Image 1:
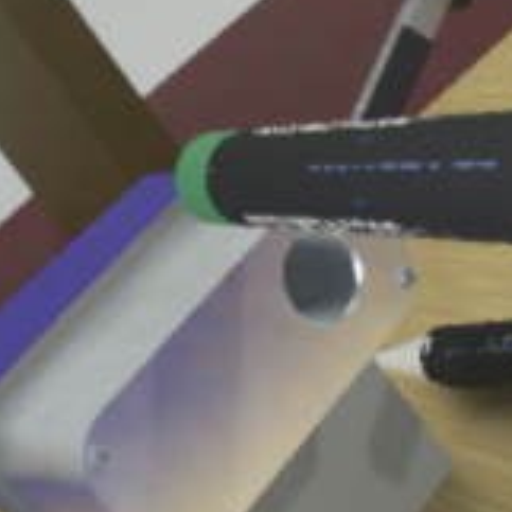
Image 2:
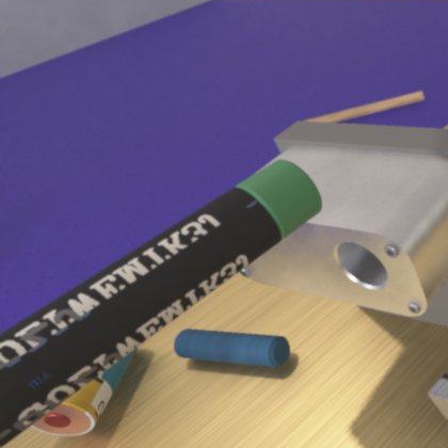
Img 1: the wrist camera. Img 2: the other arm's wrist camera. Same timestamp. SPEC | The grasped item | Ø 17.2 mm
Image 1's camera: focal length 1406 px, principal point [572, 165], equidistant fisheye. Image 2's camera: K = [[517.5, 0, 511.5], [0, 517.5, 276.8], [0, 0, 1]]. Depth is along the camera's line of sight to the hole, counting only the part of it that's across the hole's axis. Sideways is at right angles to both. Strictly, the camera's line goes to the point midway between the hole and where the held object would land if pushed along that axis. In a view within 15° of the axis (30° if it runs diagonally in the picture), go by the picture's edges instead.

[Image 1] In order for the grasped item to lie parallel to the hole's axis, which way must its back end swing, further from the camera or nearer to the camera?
Further

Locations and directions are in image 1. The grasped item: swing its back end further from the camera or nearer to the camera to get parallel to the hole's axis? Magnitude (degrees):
9° further

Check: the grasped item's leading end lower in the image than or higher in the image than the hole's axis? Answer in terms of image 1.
Higher

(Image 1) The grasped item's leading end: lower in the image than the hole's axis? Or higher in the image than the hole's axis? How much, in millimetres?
22.0 mm higher

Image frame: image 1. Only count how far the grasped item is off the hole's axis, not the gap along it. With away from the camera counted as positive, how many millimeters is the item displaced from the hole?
-21.0 mm

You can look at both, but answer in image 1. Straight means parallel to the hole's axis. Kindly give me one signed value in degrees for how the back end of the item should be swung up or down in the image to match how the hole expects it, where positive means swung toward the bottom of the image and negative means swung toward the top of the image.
-6°

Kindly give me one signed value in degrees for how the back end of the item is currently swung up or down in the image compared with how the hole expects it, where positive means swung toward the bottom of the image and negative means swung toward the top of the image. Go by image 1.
+6°

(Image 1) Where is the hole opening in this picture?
[322, 275]

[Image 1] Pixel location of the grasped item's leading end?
[216, 178]

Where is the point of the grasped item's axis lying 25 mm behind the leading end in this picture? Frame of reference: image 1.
[273, 178]

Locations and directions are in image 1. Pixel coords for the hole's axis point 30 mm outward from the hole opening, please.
[418, 262]

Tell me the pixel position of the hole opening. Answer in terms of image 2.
[360, 266]

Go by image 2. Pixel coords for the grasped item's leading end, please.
[301, 185]

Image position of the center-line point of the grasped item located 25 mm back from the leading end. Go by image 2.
[222, 238]

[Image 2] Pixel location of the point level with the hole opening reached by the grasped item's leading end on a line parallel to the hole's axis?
[304, 182]

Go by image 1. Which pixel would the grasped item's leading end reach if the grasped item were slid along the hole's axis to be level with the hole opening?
[211, 179]
